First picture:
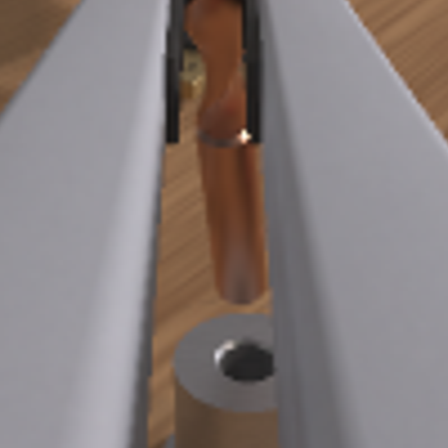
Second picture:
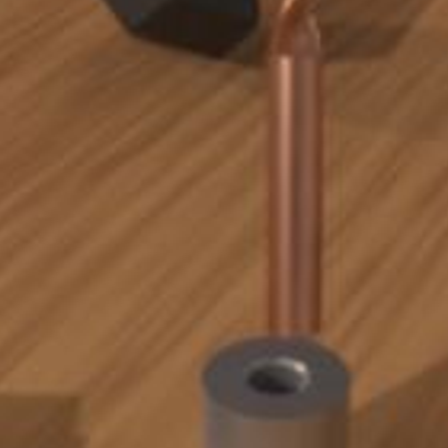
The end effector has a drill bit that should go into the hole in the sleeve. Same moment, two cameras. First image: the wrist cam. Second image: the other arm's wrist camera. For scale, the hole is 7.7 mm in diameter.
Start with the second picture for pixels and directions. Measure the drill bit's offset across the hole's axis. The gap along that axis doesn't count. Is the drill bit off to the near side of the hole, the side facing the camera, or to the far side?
near
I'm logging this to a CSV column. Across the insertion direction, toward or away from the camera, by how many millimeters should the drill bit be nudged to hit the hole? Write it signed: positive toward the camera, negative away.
-4.6
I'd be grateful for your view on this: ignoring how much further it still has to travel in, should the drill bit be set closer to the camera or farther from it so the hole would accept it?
farther
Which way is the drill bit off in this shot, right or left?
It's off to the right.
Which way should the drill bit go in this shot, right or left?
It should go left.
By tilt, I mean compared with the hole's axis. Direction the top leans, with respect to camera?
Away from the camera.
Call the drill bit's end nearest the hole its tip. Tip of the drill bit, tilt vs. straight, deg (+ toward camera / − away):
18°
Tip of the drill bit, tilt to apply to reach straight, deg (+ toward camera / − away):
-18°
